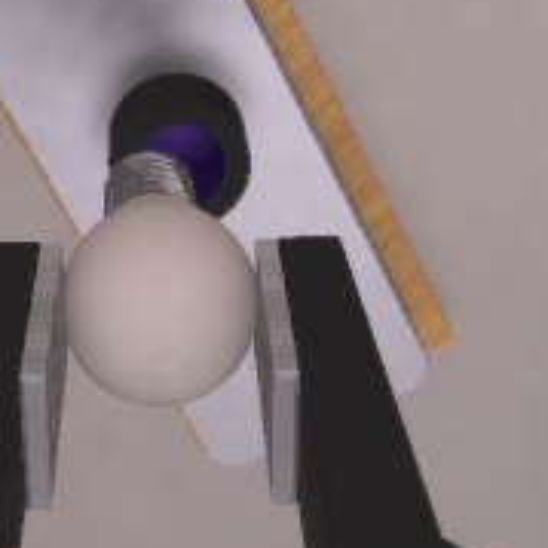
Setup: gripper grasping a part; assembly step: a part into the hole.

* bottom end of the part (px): (148, 190)
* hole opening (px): (179, 166)
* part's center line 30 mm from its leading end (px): (162, 324)
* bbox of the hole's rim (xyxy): [134, 125, 225, 207]
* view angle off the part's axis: 28°
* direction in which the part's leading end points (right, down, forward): [-0.06, -0.30, 0.95]
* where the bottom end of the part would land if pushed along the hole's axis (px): (145, 129)
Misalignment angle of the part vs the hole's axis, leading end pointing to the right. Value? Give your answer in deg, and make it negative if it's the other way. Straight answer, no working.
-1
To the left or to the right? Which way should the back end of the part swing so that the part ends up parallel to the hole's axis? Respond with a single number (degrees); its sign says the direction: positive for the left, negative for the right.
1
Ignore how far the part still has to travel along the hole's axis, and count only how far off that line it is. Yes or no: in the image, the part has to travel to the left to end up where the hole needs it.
No
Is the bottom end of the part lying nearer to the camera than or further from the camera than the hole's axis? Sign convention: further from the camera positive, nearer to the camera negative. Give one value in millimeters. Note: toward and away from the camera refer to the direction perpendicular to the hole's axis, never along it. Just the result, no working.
-6
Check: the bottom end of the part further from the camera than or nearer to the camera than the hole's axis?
nearer
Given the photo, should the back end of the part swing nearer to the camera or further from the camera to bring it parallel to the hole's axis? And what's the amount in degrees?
nearer, 1°
